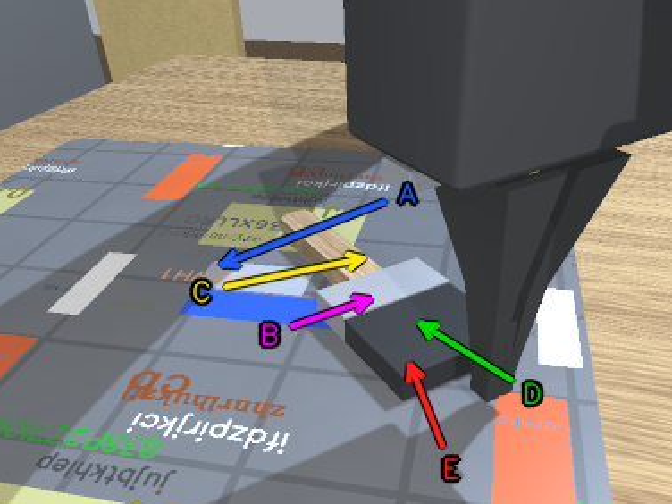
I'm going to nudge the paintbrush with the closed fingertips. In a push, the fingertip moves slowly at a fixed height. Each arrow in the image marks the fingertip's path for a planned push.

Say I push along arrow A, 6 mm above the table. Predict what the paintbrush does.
It slides, and turns counterclockwise by about 35° (seen from above).
